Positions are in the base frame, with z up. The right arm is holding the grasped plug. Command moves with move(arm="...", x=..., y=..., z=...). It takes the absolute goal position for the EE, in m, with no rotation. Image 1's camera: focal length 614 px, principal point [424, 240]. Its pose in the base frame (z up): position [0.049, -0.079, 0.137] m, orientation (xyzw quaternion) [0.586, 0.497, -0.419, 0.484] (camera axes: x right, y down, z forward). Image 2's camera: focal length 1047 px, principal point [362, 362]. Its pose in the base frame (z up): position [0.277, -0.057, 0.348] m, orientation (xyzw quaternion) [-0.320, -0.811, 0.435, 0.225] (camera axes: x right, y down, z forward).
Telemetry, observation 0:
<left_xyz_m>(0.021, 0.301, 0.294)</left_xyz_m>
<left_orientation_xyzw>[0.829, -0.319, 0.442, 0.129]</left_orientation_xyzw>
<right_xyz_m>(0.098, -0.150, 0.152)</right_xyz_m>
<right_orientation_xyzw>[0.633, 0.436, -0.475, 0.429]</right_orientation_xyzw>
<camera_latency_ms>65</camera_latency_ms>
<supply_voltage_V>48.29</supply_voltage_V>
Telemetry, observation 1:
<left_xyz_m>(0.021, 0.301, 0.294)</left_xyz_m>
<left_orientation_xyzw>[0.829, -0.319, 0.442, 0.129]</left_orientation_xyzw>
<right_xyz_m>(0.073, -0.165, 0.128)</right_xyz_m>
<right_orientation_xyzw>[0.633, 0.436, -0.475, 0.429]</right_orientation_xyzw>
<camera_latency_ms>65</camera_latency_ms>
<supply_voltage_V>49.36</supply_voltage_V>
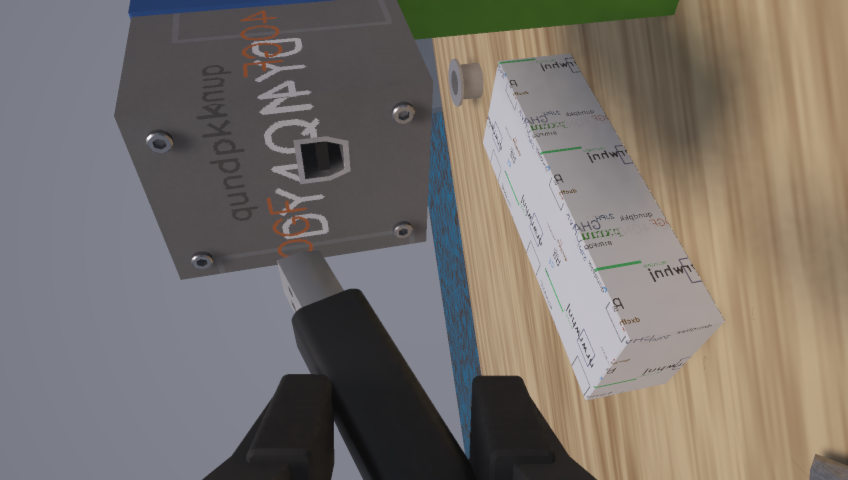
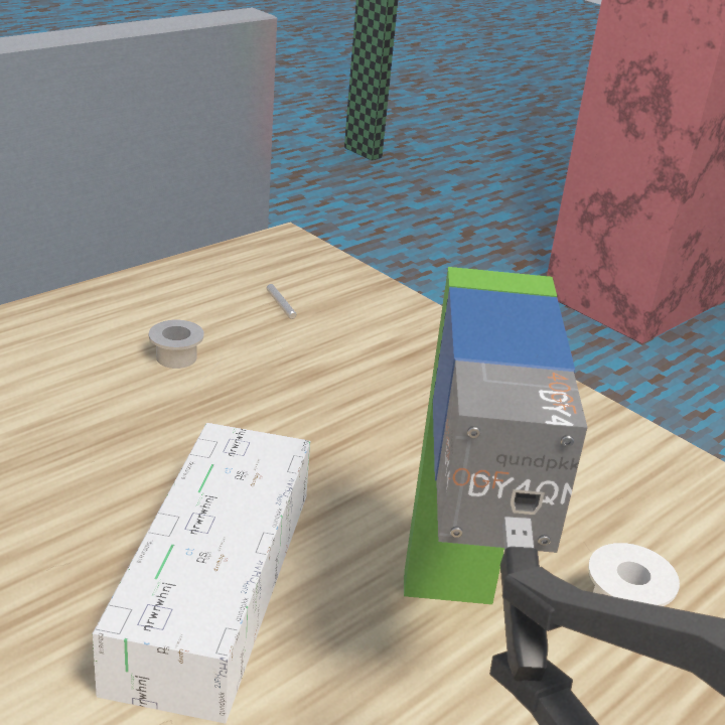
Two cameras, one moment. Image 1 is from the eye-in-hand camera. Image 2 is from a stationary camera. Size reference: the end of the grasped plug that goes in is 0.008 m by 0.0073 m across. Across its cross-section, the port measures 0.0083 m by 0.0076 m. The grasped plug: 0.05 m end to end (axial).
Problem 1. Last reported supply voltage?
49.36 V

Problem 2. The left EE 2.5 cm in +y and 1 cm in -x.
move(arm="left", x=0.011, y=0.326, z=0.294)

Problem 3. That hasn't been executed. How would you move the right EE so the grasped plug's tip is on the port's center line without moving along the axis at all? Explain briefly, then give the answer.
Now at (0.073, -0.165, 0.128)
Move by (-0.004, 0.005, -0.007)
x: 0.073 - 0.004 = 0.069
y: -0.165 + 0.005 = -0.160
z: 0.128 - 0.007 = 0.121
=> move(arm="right", x=0.069, y=-0.160, z=0.121)
